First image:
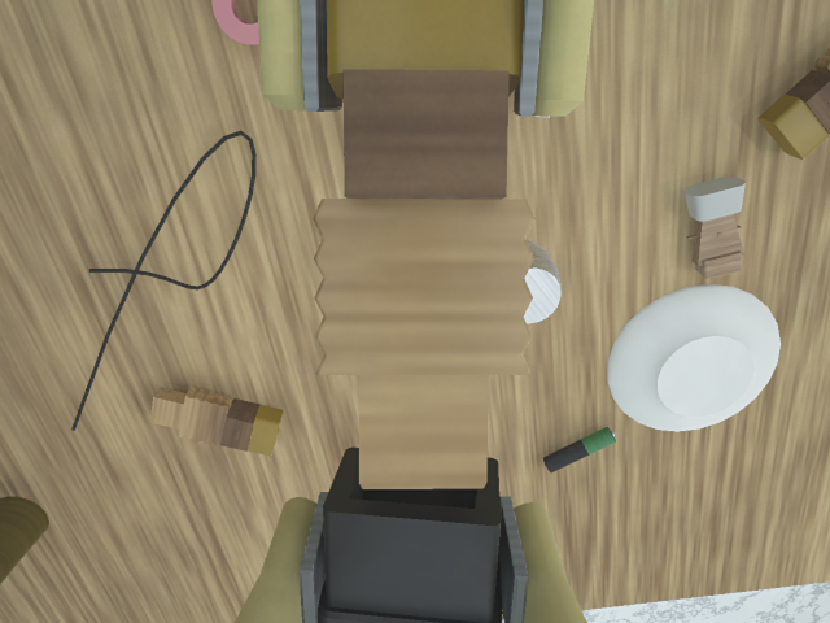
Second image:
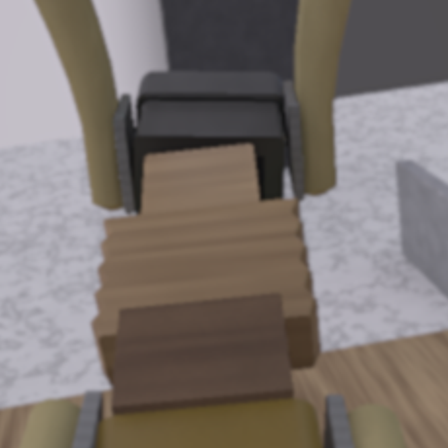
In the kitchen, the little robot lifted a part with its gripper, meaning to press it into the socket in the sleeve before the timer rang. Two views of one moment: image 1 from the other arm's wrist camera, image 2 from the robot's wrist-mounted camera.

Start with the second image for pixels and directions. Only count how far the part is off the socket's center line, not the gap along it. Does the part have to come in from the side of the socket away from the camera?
No
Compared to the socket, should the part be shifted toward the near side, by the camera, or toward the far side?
Toward the far side, 3.9 mm.
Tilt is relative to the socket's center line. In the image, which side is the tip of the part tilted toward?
Left
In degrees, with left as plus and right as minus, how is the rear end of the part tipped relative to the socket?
-2.5°
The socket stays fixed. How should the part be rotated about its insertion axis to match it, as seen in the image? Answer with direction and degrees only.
clockwise 7.1 degrees
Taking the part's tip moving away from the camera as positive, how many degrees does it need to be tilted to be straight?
11.2°
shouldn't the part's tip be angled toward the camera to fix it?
no
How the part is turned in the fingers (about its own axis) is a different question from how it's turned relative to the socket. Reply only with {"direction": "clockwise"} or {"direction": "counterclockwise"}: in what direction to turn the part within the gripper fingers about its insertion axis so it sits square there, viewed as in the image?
{"direction": "clockwise"}
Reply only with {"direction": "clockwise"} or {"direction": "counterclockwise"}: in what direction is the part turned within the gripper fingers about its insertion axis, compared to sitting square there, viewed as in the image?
{"direction": "counterclockwise"}
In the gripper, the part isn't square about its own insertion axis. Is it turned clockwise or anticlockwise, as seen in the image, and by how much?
anticlockwise, 6.9°
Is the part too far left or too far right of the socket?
left
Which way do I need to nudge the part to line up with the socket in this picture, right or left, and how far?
Right, 1.4 mm
